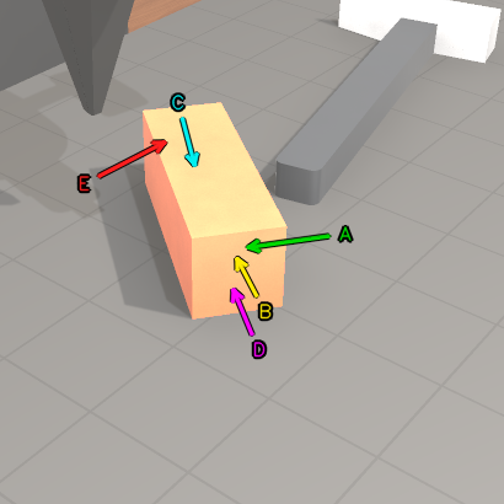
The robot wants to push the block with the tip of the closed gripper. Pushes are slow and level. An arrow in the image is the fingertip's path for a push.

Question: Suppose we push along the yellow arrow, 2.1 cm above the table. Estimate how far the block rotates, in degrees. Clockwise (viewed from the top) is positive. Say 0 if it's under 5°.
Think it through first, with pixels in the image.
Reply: The push goes from (256, 295) to (237, 258).
In the image, it goes mostly up.
The center of mass is at (207, 201).
The push's line passes through the center of mass.
Pushing up, through the center of mass, slides it with almost no turn.
Answer: 0
